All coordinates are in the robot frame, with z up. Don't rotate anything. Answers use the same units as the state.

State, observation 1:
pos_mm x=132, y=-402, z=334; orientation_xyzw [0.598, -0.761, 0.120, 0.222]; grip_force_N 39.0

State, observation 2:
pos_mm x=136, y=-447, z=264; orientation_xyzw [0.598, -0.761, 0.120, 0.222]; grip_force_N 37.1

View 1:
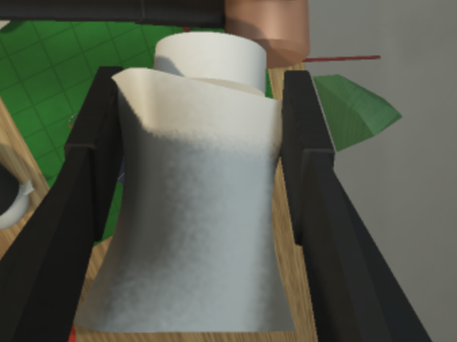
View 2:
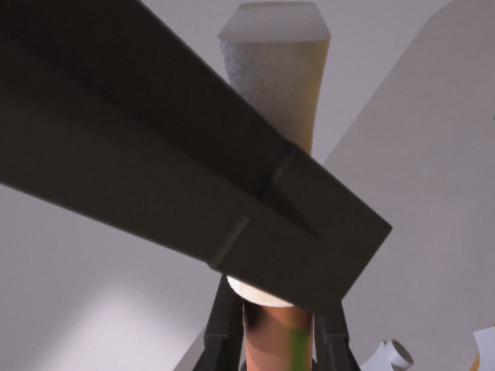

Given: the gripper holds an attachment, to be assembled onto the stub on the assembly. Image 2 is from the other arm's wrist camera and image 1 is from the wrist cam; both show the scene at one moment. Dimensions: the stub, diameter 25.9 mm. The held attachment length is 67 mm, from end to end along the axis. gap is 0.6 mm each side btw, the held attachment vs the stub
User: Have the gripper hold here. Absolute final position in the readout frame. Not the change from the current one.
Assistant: x=136, y=-447, z=264
